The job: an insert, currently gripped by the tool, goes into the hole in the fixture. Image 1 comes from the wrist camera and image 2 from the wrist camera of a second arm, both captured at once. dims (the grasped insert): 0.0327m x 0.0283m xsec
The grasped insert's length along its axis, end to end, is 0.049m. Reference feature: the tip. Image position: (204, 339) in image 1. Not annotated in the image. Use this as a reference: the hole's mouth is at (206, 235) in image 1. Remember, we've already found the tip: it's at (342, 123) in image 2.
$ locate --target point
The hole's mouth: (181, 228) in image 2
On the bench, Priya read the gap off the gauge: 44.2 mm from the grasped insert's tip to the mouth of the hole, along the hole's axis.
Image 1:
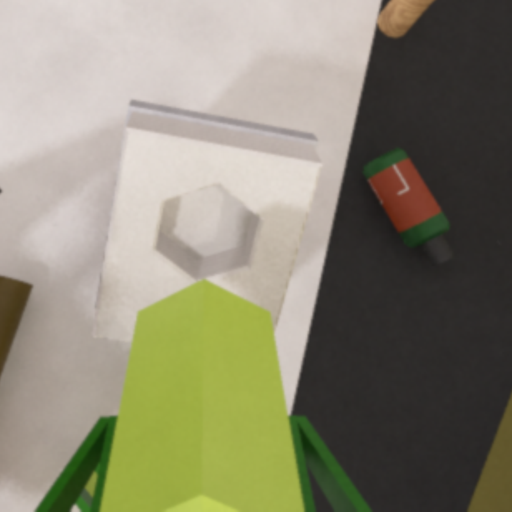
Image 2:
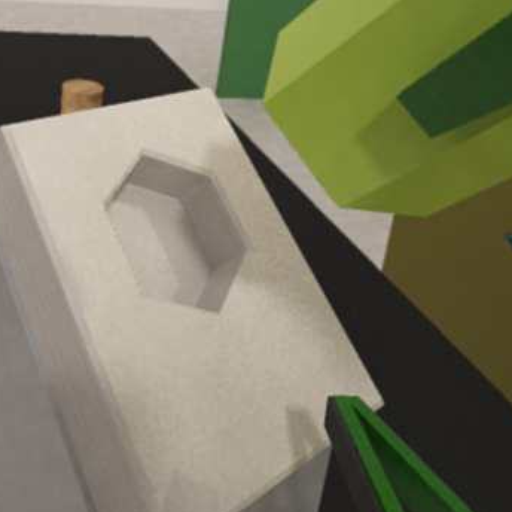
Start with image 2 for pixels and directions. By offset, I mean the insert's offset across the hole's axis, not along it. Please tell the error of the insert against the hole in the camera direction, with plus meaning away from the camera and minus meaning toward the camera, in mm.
-0.9 mm
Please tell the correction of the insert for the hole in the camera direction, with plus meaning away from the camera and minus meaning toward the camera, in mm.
+0.9 mm
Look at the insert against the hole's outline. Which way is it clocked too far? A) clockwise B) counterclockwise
B
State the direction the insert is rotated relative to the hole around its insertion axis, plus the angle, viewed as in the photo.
counterclockwise, 11°
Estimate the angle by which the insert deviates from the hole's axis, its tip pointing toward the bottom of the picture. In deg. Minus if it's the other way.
0
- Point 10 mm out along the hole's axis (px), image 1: (207, 253)
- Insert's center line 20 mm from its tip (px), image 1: (203, 414)
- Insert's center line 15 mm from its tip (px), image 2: (422, 71)
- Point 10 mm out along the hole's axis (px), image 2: (211, 208)
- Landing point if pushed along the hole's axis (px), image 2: (179, 231)
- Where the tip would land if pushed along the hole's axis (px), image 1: (203, 236)
